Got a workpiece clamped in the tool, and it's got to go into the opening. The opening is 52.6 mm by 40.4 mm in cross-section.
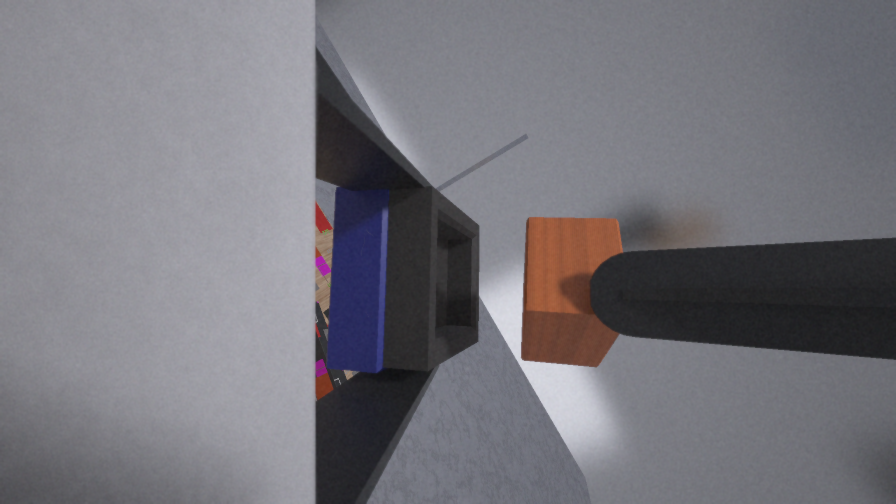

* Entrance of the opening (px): (460, 280)
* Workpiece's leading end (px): (523, 294)
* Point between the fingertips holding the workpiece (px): (583, 293)
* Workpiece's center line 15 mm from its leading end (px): (565, 296)
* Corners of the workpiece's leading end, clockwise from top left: (526, 220), (523, 308), (520, 357), (523, 284)
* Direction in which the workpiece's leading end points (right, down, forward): [-0.98, -0.04, 0.19]
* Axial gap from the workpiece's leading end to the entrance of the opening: 24.4 mm
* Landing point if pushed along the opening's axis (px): (460, 292)
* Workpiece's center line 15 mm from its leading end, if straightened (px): (565, 294)

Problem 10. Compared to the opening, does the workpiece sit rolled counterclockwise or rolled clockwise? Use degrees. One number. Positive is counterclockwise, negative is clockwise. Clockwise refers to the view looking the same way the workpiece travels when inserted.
-28

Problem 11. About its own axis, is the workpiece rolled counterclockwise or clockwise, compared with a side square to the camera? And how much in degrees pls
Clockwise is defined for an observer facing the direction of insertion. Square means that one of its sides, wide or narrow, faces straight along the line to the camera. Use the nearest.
28 degrees clockwise

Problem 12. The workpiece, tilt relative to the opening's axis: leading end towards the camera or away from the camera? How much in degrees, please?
6 degrees towards

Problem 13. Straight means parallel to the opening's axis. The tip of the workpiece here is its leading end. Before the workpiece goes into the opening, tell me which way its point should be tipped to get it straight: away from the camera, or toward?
Away

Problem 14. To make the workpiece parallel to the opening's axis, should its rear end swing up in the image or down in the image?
Up

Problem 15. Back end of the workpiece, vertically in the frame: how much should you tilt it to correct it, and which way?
2°, up

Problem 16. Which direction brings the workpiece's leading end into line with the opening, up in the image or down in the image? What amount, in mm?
5.0 mm up

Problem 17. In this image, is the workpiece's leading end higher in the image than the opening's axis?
No

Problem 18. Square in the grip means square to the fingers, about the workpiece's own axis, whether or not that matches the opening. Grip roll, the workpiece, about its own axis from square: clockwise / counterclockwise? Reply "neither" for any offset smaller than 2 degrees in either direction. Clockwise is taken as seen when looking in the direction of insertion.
Clockwise
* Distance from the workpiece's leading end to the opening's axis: 5.0 mm
